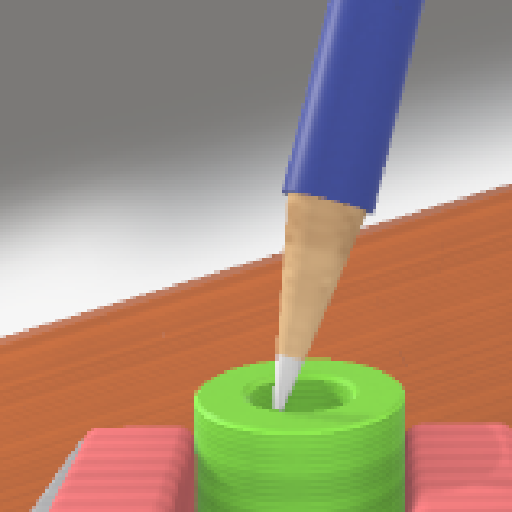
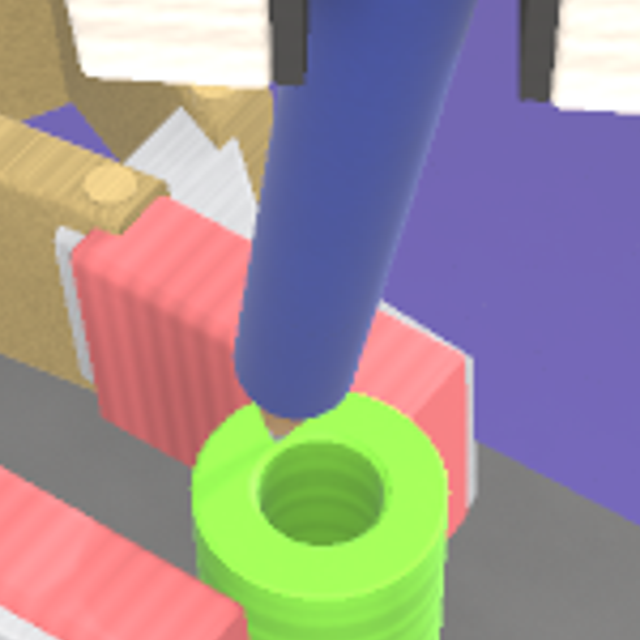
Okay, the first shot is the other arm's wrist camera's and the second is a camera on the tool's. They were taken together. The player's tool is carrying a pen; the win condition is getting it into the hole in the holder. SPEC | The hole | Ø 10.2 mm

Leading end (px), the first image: (278, 409)
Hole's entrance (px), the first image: (300, 391)
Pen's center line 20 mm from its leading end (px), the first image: (328, 201)
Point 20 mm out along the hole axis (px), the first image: (298, 191)
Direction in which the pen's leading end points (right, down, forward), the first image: [-0.23, 0.97, -0.12]
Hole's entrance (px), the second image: (320, 488)
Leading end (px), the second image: (276, 436)
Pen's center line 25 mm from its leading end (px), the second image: (300, 337)
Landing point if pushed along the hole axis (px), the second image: (276, 439)
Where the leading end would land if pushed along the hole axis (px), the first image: (278, 412)

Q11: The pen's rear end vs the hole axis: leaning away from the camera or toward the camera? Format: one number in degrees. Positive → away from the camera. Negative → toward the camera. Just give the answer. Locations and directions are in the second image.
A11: -21

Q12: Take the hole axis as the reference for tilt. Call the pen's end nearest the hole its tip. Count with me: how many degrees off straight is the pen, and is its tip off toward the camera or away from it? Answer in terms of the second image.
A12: 21 degrees, away from the camera.

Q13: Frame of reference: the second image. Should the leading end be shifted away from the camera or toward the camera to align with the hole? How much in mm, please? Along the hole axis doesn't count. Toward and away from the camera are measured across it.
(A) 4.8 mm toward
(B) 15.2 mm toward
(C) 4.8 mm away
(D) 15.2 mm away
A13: A

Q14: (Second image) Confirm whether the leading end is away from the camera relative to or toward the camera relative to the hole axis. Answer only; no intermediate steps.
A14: Away

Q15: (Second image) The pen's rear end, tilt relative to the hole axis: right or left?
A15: Right

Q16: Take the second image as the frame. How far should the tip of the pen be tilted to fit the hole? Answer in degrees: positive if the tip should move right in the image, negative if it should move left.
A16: +5°

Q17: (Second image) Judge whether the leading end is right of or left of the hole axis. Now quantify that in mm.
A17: 3.4 mm left

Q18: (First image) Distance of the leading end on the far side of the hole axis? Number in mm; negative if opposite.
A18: -5.5

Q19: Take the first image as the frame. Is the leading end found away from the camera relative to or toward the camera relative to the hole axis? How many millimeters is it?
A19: 5.5 mm toward

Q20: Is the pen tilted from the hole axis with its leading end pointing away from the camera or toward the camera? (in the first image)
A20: Toward

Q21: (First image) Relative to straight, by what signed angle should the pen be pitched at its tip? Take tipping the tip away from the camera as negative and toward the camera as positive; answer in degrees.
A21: -16°

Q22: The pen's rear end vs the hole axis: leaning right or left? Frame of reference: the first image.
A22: Right

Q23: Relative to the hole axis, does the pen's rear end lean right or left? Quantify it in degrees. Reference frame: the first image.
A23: 14° right
